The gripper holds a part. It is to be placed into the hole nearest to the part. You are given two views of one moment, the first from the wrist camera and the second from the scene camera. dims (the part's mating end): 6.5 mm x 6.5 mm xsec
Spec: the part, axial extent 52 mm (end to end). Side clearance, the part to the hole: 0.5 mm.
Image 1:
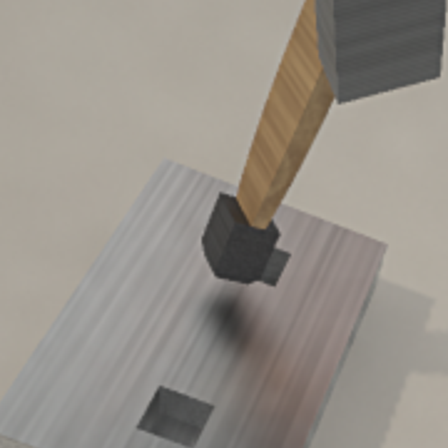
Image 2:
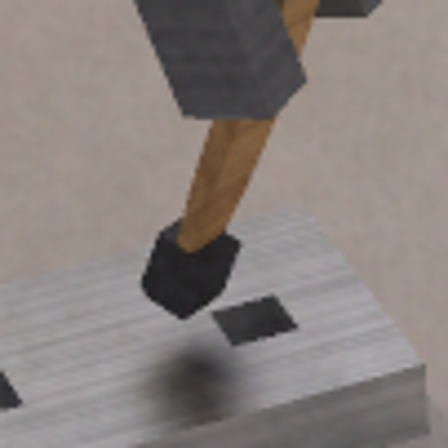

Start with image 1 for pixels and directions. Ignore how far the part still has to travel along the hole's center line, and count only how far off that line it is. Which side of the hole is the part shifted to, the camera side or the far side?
The camera side, 6.5 mm.
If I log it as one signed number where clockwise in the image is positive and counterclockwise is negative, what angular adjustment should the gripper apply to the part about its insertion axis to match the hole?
36°
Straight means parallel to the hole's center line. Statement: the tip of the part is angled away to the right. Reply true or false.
false
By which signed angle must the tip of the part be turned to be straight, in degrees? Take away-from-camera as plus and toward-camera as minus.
+15°
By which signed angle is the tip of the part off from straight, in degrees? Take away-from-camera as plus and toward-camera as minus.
-15°
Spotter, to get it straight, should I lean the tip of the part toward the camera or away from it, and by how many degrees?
Away from the camera, 15°
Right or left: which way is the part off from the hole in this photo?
It's off to the left.
